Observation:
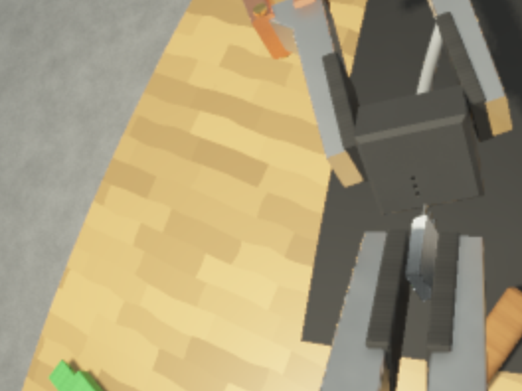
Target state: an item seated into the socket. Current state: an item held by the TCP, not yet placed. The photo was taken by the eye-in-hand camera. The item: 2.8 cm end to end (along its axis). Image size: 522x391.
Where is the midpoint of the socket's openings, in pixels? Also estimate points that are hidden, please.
(415, 186)
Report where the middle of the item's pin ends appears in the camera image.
(430, 212)
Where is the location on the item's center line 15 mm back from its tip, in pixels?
(425, 250)
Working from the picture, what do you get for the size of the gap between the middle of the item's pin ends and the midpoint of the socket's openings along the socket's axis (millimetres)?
12.1
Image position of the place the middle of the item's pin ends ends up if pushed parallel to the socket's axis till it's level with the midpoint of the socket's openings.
(429, 185)
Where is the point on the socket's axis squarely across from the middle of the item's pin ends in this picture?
(415, 214)
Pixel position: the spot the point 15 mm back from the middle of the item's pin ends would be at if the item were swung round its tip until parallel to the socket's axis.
(430, 251)
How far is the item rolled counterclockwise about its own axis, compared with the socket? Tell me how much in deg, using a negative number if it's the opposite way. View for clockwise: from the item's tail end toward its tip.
13
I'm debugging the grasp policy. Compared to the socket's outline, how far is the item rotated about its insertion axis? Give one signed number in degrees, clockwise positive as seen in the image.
-13°
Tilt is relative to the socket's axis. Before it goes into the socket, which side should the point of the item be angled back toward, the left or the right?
It should be angled back toward the left.
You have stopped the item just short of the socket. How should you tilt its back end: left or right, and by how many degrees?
Right, 5°
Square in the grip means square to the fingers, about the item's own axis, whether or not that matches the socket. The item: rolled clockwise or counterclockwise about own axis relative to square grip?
Counterclockwise
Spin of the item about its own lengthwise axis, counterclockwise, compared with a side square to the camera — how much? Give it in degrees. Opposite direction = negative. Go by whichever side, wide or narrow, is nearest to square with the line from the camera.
32
